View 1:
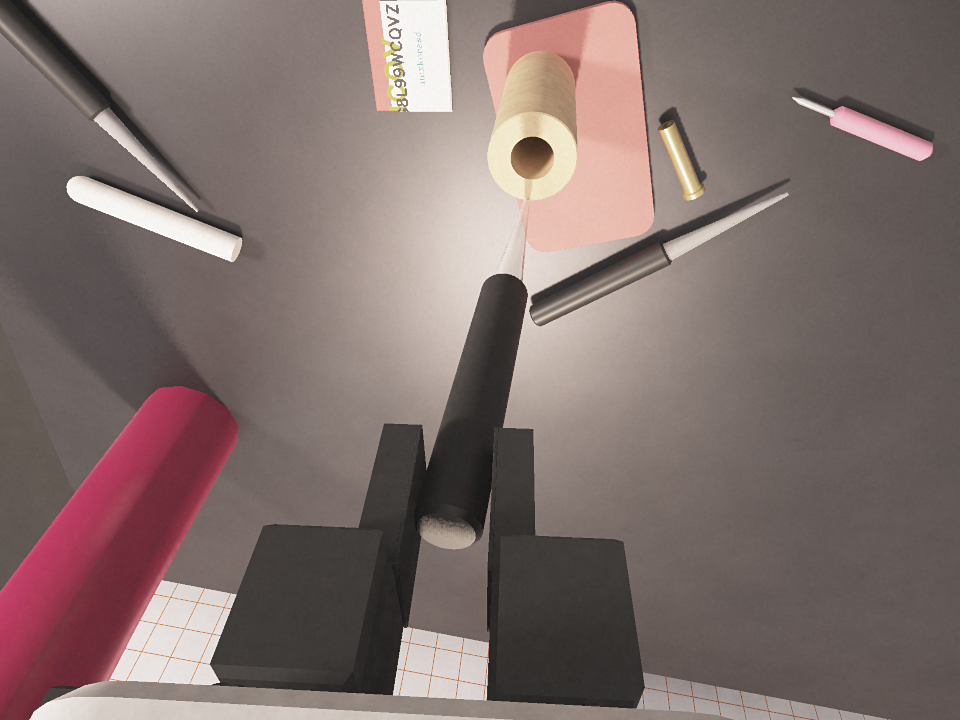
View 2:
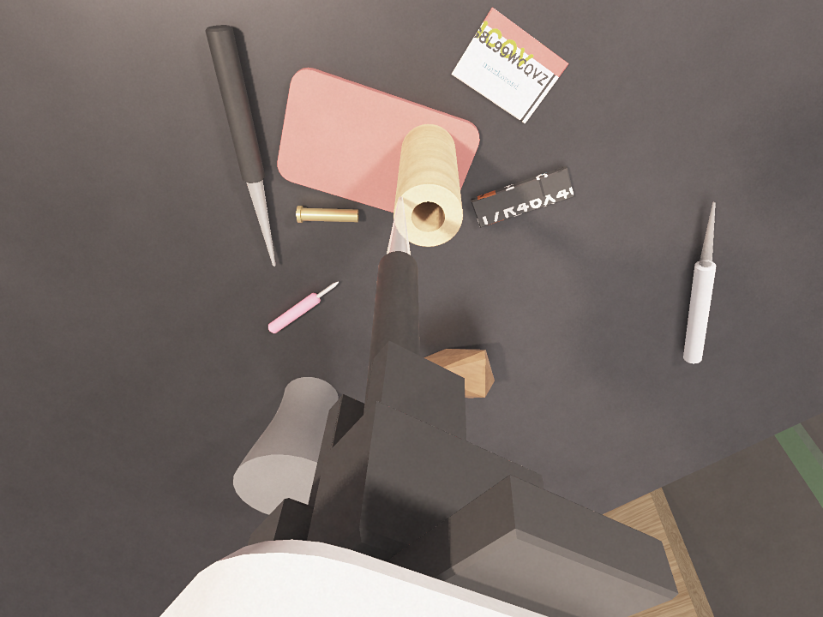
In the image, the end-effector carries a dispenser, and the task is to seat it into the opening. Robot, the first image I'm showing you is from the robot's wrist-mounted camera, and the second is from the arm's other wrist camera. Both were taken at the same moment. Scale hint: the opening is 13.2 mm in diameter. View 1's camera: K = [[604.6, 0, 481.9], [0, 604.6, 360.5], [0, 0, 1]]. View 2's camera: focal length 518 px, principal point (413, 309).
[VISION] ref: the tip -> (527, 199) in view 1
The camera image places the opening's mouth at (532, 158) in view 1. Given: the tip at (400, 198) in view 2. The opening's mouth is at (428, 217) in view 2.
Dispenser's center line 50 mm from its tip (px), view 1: (506, 286)
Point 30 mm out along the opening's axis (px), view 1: (527, 202)
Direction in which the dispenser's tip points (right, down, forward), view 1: [0.16, -0.63, 0.76]
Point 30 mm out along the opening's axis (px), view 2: (428, 257)
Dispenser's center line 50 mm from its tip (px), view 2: (398, 262)
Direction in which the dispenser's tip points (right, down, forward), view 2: [-0.01, -0.56, 0.83]
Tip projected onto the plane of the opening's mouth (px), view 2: (400, 198)
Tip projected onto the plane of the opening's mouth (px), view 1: (527, 199)

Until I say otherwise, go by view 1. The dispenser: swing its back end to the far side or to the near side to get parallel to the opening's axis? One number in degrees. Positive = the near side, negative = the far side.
0

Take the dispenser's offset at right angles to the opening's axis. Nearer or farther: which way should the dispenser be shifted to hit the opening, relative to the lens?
Nearer

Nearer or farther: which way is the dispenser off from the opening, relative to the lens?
Farther
